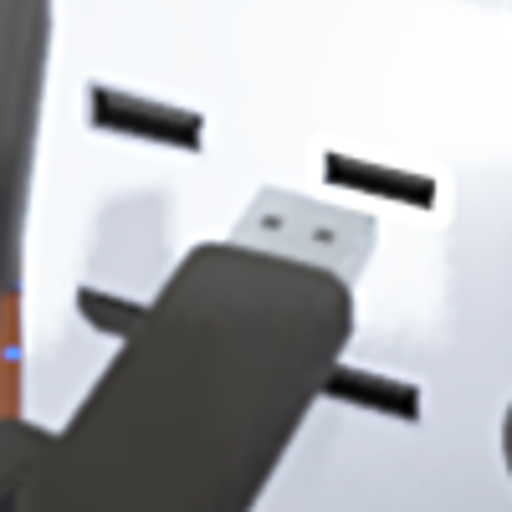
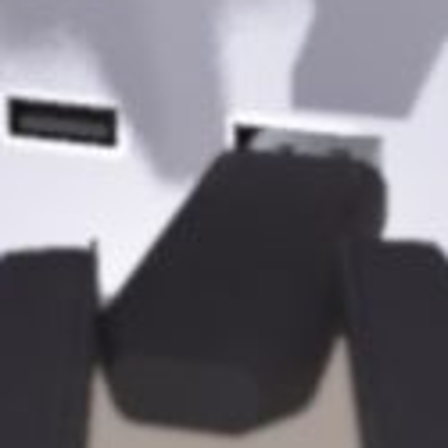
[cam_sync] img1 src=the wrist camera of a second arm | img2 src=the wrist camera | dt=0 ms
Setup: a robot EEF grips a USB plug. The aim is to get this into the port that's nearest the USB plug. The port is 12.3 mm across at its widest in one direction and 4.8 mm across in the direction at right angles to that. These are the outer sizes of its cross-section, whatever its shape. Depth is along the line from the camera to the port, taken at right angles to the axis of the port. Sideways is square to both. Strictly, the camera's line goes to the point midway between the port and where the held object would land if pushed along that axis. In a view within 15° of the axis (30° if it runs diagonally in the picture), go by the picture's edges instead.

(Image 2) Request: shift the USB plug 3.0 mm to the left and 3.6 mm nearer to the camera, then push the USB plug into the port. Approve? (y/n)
No. That move goes the wrong way. Swing the USB plug's tail end 5° further from the camera, pivoting on its tip. Move the USB plug 3.0 mm to the left and 3.6 mm further from the camera. Then push it straight in.
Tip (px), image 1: (320, 213)
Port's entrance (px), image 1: (379, 180)
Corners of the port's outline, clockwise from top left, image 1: (321, 144), (441, 175), (437, 217), (318, 185)
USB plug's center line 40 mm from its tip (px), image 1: (140, 494)
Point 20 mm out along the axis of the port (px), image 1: (302, 290)
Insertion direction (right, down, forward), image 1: [0.38, -0.37, 0.85]
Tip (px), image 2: (323, 151)
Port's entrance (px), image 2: (290, 148)
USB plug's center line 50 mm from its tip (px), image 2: (188, 387)
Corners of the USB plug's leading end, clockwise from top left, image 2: (263, 125), (385, 135), (383, 178), (263, 167)
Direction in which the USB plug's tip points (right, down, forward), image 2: [0.26, -0.35, 0.90]
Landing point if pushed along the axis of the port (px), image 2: (332, 132)
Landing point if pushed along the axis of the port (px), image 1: (337, 189)

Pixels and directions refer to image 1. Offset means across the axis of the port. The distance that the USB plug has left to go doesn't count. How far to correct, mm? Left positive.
-2.8 mm
